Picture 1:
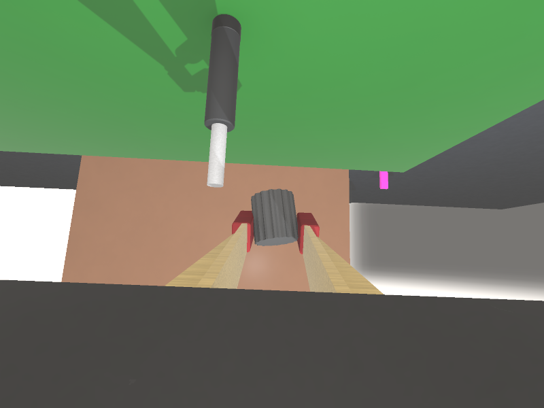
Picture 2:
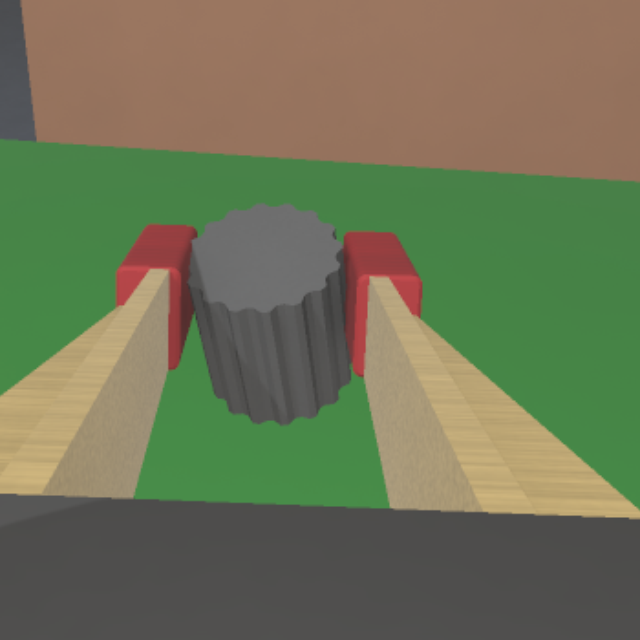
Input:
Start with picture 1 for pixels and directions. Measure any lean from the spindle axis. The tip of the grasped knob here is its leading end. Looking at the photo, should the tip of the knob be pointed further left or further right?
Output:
It should be pointed further right.
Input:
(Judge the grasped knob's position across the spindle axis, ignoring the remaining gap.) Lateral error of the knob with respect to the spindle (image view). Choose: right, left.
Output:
Right
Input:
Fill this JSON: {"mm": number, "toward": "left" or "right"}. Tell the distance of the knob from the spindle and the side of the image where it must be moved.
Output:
{"mm": 28.7, "toward": "left"}
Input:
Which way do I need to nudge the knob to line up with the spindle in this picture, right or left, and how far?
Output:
Left, 28.7 mm
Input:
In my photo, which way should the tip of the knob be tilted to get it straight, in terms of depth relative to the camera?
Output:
Toward the camera
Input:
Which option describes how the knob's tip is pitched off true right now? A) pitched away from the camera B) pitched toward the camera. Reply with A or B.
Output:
A
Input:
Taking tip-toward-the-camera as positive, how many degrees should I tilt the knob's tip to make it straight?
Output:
9 degrees
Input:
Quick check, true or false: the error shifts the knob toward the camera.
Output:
False
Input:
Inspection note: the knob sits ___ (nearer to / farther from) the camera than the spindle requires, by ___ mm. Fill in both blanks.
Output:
Farther from, 3.8 mm
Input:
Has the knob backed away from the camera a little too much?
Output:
Yes
